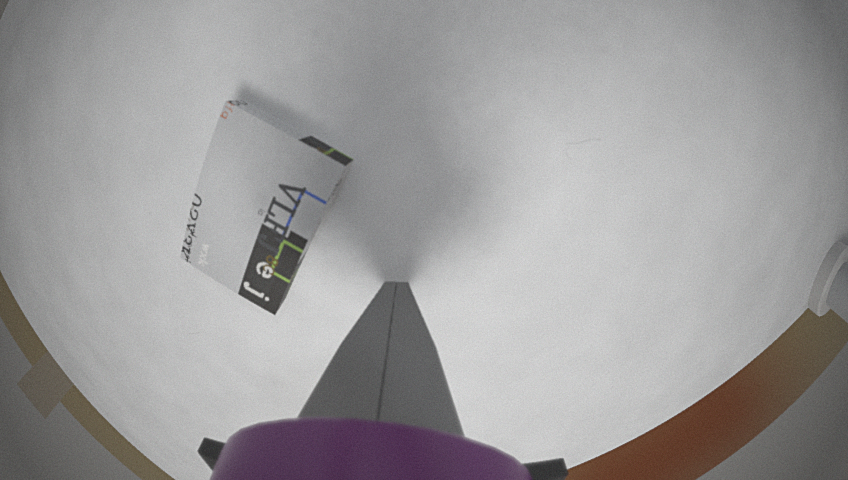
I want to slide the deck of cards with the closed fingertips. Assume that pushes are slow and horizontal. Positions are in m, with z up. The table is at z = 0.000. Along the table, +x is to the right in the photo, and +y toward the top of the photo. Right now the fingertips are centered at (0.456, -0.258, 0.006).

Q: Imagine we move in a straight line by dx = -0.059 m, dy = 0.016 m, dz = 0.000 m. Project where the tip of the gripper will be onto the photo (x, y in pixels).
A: (277, 260)

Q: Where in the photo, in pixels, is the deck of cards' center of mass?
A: (254, 211)

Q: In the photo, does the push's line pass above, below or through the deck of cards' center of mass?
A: Below it

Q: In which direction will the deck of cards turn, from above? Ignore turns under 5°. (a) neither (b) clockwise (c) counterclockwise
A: b
